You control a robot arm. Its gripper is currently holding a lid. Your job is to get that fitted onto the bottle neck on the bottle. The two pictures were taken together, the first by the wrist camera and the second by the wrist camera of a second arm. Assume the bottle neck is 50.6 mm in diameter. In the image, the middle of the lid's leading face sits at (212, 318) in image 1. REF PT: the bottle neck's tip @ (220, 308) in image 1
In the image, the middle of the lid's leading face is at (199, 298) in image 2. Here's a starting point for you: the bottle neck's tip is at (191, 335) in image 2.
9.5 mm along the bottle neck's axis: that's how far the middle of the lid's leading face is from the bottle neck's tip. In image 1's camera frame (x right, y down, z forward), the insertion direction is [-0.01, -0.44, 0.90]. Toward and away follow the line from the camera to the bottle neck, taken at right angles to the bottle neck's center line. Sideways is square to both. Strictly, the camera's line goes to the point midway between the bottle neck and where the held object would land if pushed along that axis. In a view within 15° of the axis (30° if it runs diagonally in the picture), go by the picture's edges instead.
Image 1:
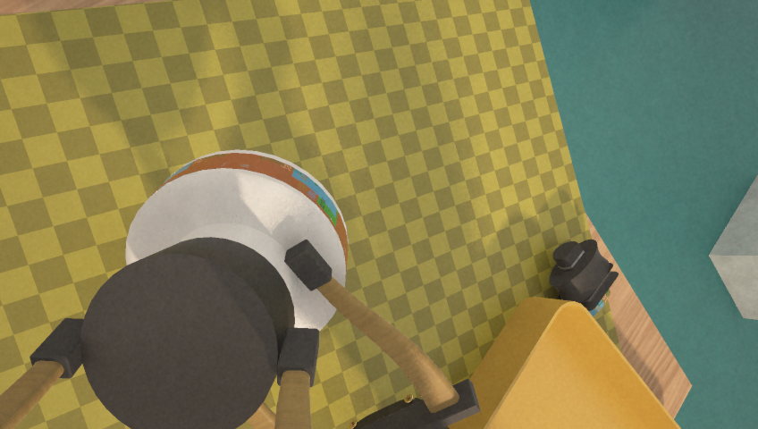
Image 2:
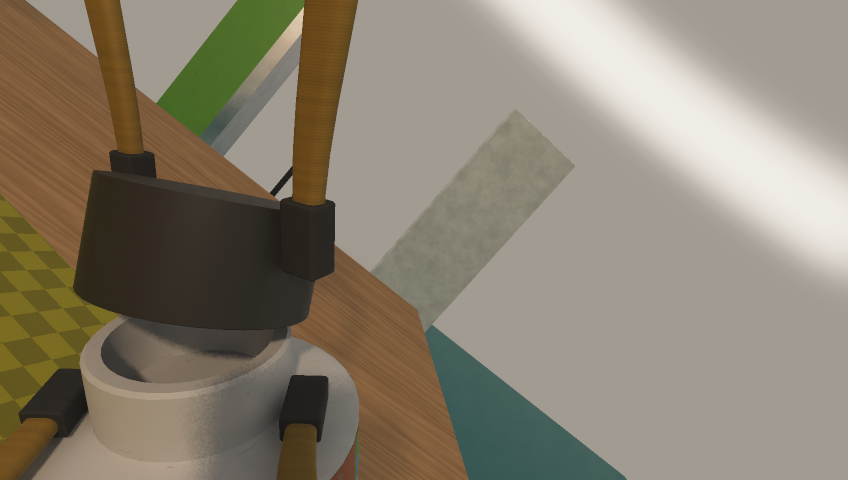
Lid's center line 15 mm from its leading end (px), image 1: (196, 334)
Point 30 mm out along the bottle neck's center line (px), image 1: (193, 369)
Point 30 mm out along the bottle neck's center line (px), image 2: (180, 227)
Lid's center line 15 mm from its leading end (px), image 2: (210, 242)
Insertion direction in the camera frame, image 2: [-0.06, 0.93, 0.36]
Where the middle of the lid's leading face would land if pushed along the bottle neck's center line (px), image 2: (202, 330)
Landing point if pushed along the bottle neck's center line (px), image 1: (220, 301)

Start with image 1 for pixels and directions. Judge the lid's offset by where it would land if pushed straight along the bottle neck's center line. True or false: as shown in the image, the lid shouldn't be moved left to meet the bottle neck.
True

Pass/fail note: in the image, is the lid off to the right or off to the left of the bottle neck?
Off to the left

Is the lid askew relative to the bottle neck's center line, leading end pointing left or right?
Right

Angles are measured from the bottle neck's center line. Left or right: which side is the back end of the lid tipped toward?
Left

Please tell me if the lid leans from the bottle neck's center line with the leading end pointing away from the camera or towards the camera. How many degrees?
17° away

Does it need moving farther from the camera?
Yes.

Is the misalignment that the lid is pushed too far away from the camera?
No
